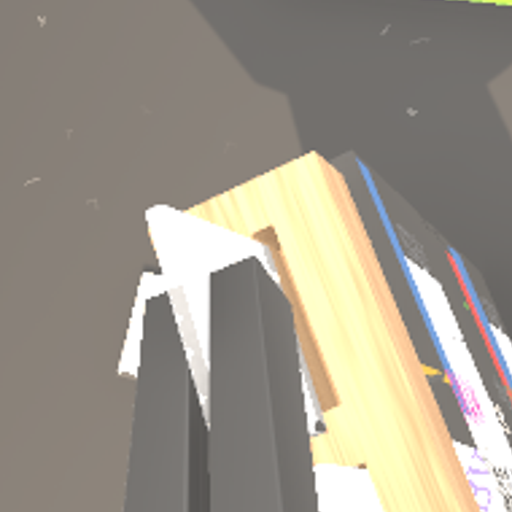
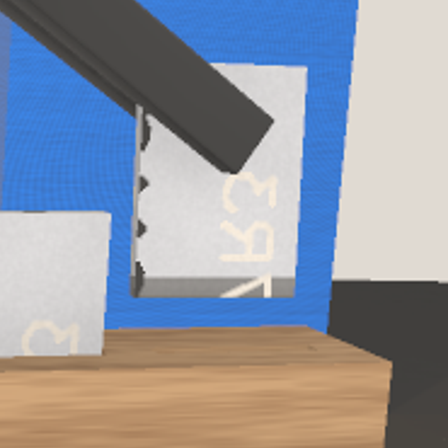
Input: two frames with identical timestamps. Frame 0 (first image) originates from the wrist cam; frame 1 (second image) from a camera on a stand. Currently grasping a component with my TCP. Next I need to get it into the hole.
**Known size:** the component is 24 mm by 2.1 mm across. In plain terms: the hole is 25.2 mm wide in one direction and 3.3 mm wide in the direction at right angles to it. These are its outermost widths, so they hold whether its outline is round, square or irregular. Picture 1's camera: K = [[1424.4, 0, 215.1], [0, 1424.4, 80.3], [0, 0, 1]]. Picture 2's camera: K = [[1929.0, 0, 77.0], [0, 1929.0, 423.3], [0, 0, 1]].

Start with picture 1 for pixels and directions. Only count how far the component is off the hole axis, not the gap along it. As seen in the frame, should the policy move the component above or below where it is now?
Above
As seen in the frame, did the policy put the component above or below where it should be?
Below
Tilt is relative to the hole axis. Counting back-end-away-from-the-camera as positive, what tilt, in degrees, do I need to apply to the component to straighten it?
-3 degrees
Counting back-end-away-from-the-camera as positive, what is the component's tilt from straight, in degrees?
3 degrees
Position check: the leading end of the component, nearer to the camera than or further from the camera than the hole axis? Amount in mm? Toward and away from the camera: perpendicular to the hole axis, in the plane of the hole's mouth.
3.0 mm nearer
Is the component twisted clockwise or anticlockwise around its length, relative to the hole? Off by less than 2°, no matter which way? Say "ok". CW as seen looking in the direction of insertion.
clockwise
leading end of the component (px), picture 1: (290, 339)
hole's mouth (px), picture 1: (295, 316)
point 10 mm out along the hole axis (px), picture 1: (272, 306)
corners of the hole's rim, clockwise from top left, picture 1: (250, 234), (272, 224), (342, 404), (318, 414)
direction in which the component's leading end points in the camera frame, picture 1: [0.39, 0.25, 0.89]
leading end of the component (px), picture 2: (212, 297)
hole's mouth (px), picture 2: (234, 348)
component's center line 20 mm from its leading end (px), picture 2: (219, 152)
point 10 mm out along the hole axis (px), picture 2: (240, 279)
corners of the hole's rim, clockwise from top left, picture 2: (148, 348), (307, 344), (318, 349), (157, 353)
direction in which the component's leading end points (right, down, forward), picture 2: [-0.04, 0.98, 0.18]
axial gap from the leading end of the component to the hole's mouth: 7.5 mm
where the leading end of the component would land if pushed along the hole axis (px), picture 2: (208, 349)
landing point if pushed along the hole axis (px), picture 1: (307, 346)
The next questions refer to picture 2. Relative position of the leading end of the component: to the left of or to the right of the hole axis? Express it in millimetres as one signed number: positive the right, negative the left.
-3.6
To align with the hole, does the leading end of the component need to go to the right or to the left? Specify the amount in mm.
3.6 mm right
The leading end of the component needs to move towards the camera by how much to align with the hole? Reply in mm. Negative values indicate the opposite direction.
-2.0
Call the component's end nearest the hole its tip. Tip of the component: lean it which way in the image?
Left
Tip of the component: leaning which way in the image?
Right
